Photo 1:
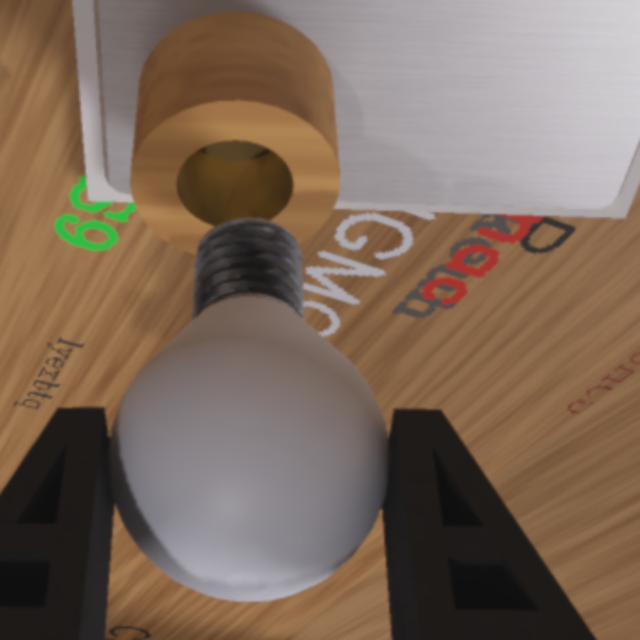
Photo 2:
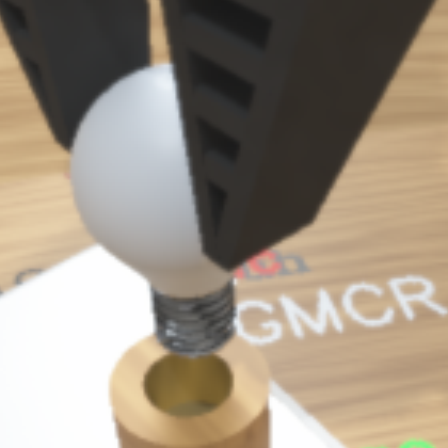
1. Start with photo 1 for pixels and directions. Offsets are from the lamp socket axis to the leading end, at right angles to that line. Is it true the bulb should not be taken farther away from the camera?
Yes

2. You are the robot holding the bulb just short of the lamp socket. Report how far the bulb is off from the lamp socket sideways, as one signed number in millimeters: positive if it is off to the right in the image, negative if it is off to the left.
+1.8 mm

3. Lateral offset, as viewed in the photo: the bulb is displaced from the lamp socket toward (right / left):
Right

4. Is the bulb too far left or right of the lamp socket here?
right
